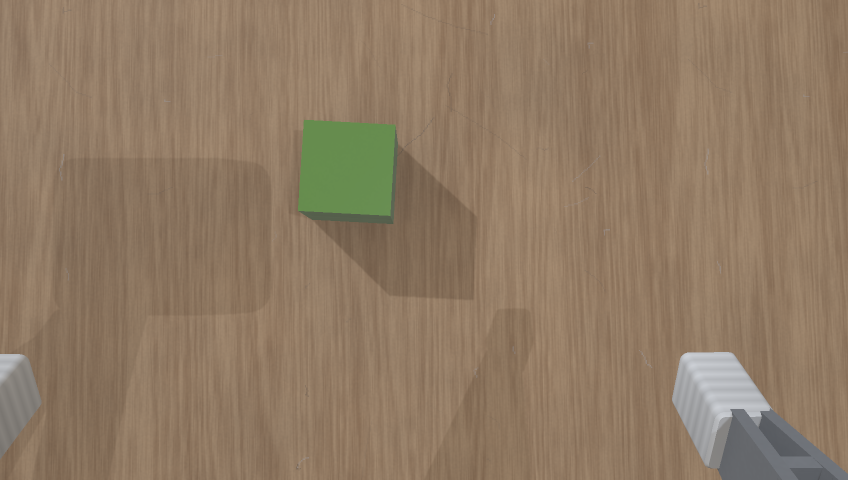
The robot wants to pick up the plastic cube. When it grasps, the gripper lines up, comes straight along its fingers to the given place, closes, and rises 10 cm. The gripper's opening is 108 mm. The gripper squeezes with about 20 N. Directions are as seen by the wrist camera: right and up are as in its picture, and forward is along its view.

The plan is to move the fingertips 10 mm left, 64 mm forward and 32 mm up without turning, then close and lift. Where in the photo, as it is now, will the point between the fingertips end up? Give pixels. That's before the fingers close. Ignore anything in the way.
(344, 208)

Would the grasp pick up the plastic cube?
No.

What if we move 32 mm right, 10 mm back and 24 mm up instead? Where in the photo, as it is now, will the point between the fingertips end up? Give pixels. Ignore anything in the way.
(559, 238)

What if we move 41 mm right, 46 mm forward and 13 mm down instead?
(550, 393)

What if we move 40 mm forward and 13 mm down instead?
(374, 400)

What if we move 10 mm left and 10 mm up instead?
(298, 318)

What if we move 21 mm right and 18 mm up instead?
(481, 272)
